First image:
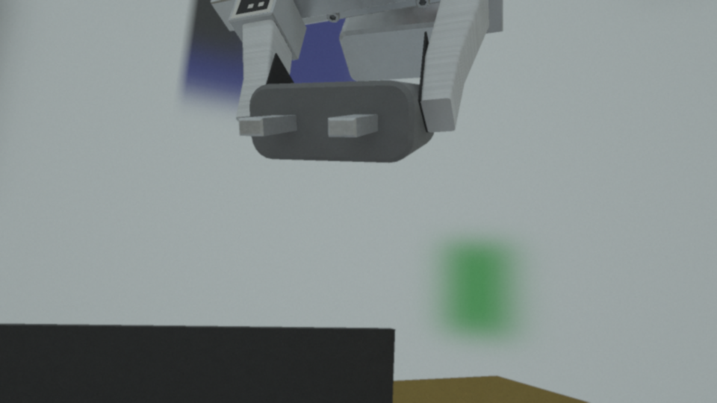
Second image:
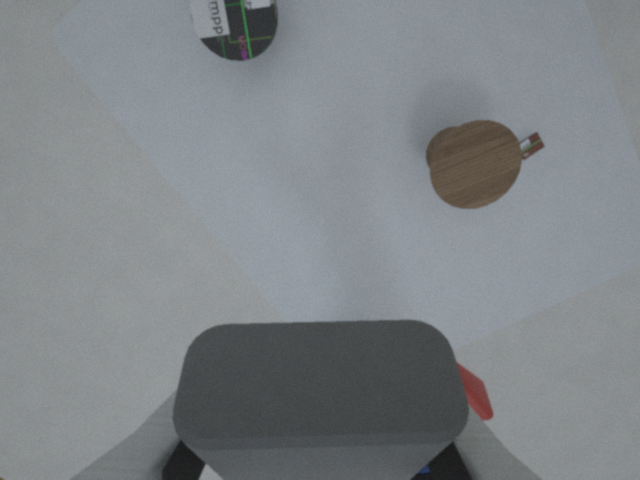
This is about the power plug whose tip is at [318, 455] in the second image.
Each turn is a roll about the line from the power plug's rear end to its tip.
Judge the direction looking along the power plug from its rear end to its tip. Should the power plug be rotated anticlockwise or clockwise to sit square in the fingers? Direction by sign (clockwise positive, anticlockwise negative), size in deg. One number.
4
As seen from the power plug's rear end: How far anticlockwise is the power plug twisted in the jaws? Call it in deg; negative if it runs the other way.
4
